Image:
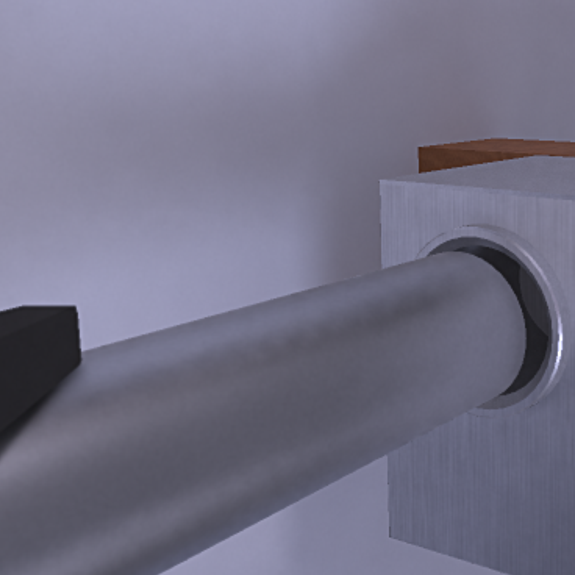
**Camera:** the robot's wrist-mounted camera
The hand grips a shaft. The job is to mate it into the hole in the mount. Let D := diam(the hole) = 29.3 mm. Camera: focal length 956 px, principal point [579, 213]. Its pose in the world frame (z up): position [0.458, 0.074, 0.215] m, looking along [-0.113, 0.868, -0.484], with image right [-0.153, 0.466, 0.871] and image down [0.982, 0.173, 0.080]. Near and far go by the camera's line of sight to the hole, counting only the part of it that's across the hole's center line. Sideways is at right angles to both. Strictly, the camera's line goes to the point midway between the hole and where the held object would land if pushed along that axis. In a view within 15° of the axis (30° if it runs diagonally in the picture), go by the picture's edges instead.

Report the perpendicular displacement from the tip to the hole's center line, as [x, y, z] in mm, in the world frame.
[0.1, 0.0, 0.9]
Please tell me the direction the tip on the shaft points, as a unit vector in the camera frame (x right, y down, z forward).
[0.49, -0.13, 0.86]
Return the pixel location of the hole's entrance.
[476, 323]
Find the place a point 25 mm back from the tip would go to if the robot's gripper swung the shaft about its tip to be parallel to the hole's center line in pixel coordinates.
[369, 363]
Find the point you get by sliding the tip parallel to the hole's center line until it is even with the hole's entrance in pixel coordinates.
[472, 322]
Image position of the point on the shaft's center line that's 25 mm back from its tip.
[369, 363]
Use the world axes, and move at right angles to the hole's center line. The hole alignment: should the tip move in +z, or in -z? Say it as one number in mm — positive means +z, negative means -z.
0.9
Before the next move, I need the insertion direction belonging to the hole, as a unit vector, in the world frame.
[-0.30, 0.95, 0.00]
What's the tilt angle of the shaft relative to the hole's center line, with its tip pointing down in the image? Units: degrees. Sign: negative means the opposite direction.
0.0
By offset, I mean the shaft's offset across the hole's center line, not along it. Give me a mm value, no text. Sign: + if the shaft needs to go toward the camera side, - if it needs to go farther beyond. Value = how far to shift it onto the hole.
0.8
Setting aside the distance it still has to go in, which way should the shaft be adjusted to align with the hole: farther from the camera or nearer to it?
Nearer
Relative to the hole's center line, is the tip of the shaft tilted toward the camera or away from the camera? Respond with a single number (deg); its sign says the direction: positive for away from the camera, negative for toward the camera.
0.0
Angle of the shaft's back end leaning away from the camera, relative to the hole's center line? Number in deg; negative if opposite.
0.0
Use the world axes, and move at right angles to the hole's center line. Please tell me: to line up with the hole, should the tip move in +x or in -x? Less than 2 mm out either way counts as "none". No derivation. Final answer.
none
